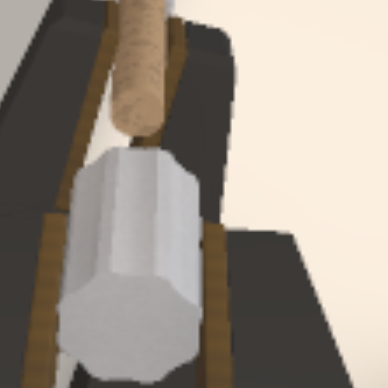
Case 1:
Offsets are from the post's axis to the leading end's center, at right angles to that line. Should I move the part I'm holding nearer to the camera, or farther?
I should move it nearer.
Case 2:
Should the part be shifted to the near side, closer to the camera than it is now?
Yes
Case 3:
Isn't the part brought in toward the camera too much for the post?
No
